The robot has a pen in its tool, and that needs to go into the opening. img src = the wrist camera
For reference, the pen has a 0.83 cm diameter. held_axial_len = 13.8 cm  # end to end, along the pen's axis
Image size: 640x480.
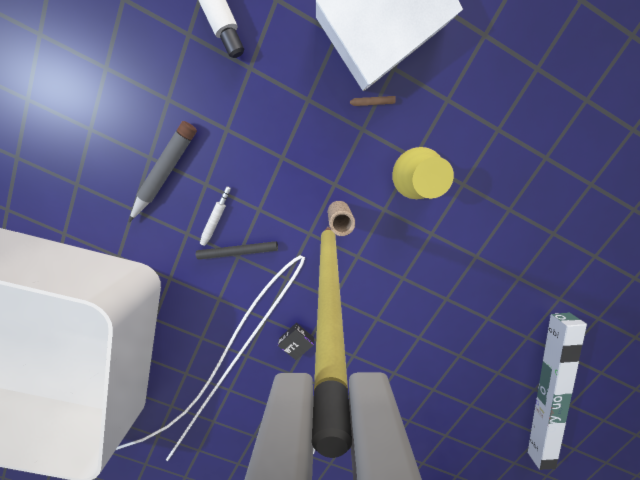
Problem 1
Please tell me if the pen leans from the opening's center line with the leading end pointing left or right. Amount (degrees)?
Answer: right, 2°
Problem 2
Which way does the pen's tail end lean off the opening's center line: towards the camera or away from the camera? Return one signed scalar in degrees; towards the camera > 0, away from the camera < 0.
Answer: -3
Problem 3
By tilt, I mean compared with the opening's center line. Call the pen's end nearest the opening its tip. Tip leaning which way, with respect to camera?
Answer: Toward the camera.
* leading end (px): (328, 226)
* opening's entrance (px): (342, 223)
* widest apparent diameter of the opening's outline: 19 px
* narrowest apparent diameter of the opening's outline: 18 px
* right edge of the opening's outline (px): (351, 221)
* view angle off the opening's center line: 15°
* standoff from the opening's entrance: 0.2 mm
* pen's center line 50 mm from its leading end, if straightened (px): (331, 254)
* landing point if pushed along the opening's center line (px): (328, 226)
